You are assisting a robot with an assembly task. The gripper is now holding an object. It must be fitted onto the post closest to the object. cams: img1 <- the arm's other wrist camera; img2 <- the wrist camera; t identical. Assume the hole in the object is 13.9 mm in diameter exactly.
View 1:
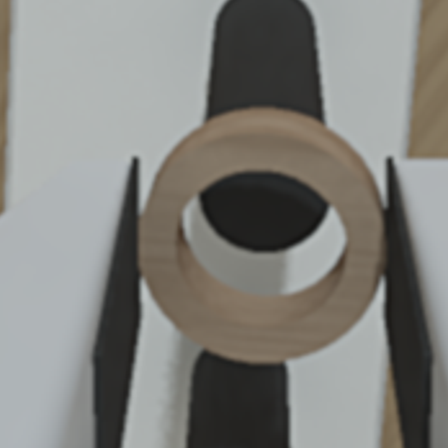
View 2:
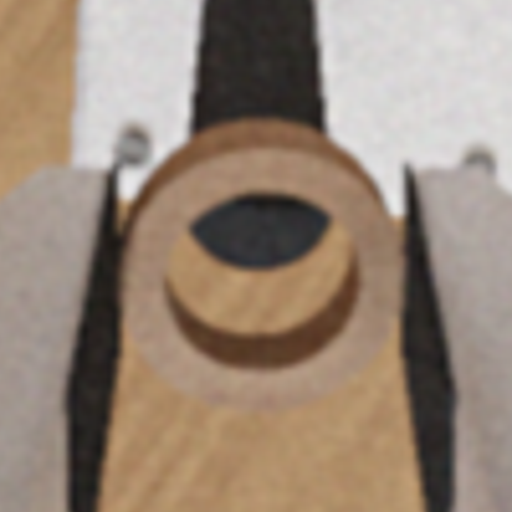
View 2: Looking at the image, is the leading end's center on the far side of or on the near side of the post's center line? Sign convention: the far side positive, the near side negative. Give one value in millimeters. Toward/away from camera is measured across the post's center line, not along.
0.6
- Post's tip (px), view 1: (265, 191)
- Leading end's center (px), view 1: (265, 220)
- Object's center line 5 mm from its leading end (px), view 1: (261, 246)
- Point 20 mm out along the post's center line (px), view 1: (265, 299)
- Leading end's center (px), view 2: (257, 247)
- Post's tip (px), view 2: (257, 200)
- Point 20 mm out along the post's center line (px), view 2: (257, 324)
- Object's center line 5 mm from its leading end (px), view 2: (262, 278)
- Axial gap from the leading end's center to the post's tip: 7.1 mm
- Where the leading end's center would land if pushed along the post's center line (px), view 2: (257, 207)
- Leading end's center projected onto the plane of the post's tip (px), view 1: (265, 185)

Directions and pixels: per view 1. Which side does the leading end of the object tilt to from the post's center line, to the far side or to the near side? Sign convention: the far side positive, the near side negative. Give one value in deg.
0
